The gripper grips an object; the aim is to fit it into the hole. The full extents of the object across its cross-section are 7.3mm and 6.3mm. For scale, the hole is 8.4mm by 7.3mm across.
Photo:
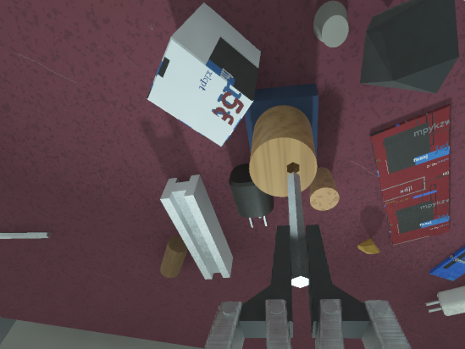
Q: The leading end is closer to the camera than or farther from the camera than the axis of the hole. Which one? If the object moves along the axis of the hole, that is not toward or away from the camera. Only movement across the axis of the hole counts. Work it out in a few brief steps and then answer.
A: Leading end at [293, 177], hole at [293, 168]
Gap along the axis ≈ 19.5 mm
Pushed straight in, it lands at [292, 158]
Its miss has a component of 10.3 px closer to the camera
Scale that way ≈ 1.53 px/mm
Offset = 10.3 / 1.53 = 6.7 mm
Answer: closer
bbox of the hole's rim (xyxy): [286, 162, 299, 174]
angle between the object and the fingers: 1°
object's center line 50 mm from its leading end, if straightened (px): [297, 248]
